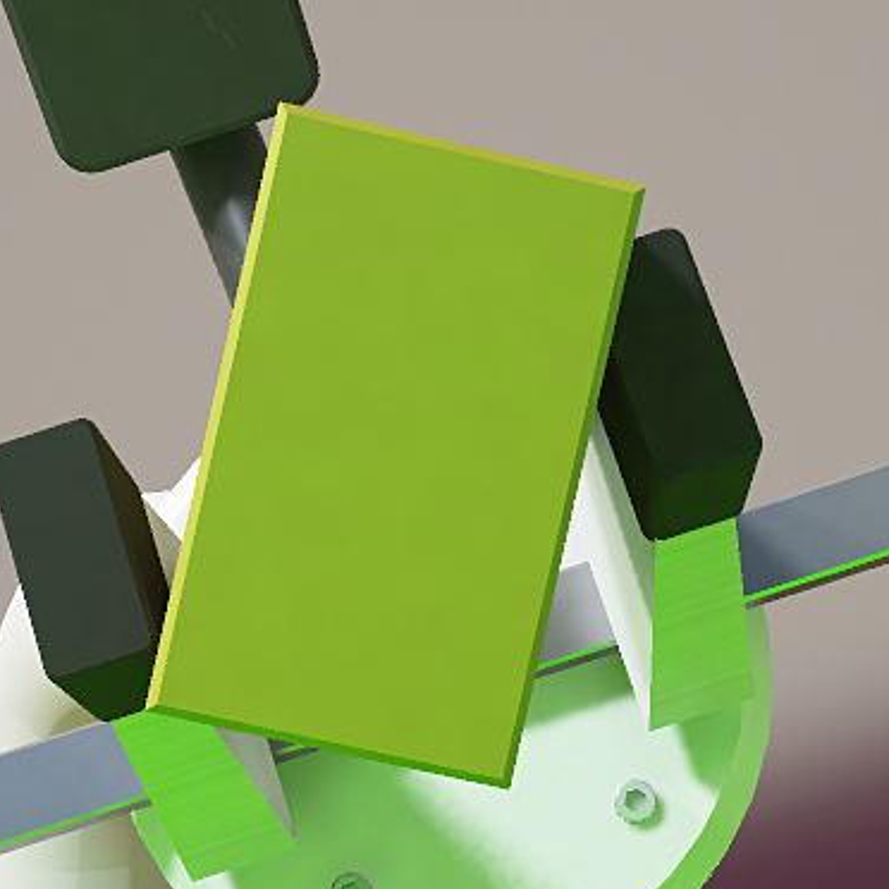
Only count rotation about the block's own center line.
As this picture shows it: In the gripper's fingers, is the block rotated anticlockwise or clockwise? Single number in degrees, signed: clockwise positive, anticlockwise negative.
+31
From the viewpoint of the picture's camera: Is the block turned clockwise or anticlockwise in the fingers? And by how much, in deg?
31° clockwise
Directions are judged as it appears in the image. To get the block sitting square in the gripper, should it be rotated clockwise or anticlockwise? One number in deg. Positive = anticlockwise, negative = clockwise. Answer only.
+31
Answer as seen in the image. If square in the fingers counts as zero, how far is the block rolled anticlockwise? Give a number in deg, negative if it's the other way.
-31
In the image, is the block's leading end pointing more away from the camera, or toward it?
toward
